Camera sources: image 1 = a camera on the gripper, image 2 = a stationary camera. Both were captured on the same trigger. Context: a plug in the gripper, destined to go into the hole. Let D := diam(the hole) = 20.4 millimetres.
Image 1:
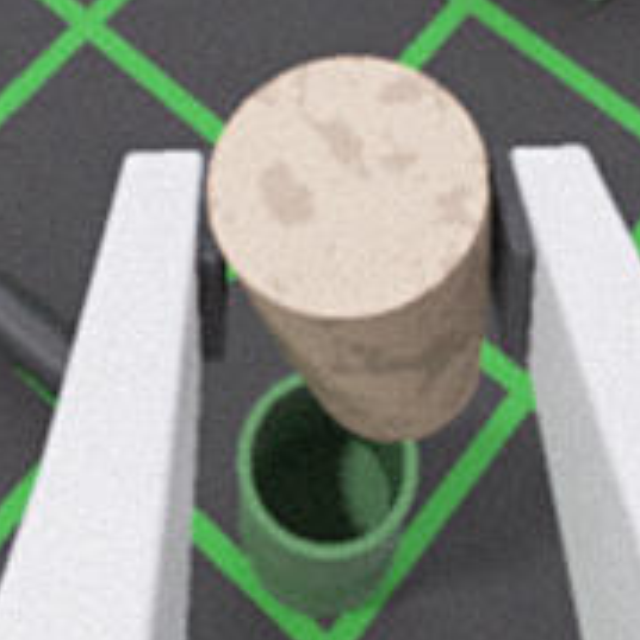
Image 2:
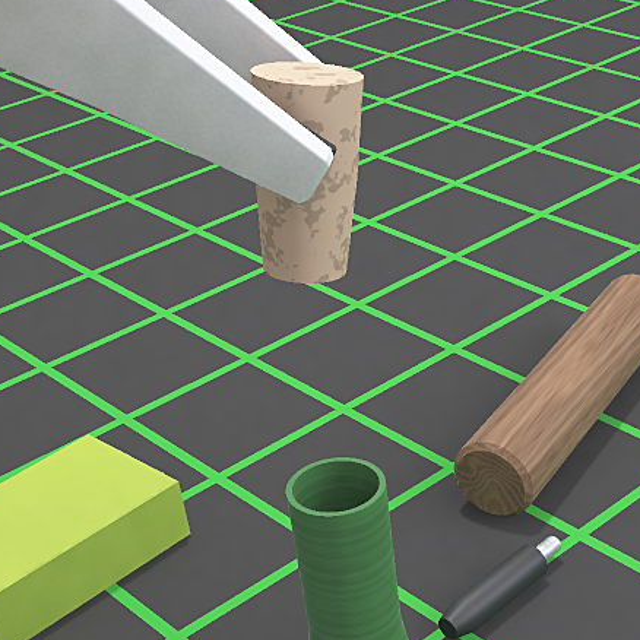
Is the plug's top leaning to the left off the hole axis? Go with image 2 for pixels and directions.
No
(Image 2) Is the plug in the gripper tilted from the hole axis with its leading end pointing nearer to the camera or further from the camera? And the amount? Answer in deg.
Nearer, 7 deg
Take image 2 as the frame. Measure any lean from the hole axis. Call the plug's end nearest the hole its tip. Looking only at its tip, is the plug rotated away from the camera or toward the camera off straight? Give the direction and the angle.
Toward the camera, 7°
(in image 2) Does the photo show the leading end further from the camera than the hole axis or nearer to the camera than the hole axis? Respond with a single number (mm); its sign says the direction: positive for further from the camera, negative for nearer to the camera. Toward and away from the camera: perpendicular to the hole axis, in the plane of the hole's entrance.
-5
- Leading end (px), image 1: (393, 351)
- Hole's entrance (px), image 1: (327, 460)
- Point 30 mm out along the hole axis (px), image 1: (332, 417)
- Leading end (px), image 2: (304, 269)
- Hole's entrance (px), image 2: (335, 485)
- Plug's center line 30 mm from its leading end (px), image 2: (306, 118)
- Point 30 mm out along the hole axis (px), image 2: (320, 374)
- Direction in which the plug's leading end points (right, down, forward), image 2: [-0.08, 0.87, 0.48]
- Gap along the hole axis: 58 mm
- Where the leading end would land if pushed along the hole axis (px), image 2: (337, 499)
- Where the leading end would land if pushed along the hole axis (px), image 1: (368, 451)
